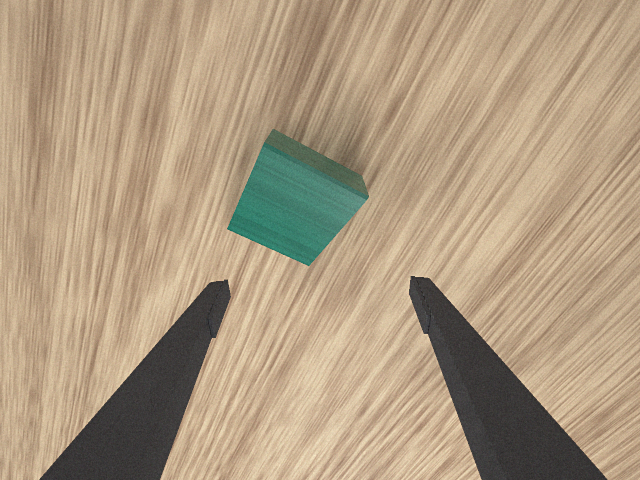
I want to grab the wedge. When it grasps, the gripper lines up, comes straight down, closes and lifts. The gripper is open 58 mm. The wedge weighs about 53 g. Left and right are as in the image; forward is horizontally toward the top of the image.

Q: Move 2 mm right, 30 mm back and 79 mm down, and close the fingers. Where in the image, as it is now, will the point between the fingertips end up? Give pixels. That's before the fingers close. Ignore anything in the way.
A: [322, 249]

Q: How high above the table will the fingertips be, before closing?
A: 13 mm

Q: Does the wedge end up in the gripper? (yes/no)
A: no

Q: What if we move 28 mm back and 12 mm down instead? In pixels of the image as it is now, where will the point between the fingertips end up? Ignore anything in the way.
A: [319, 328]

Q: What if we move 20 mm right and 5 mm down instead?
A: [378, 277]
